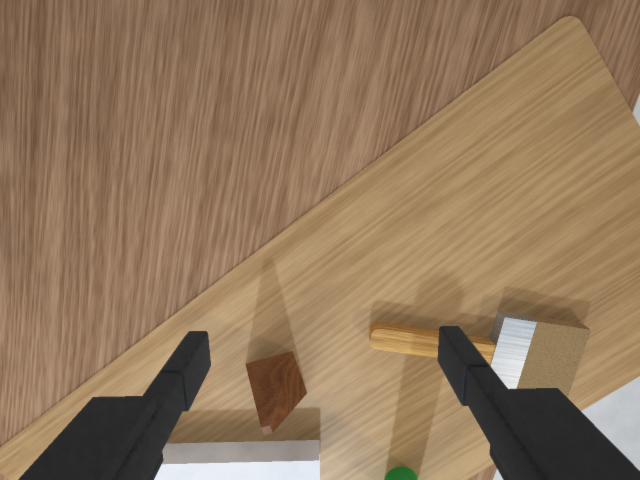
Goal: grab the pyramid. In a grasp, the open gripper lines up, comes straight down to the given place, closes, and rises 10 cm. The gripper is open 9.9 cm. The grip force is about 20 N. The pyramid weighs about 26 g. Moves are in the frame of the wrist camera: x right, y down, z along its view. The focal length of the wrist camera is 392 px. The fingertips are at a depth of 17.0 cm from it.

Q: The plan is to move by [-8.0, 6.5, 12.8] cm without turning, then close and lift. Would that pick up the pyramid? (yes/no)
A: no

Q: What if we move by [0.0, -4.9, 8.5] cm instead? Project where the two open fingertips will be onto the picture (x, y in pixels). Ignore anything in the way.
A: [246, 237] and [398, 234]

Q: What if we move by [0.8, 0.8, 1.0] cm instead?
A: [232, 360] and [448, 356]
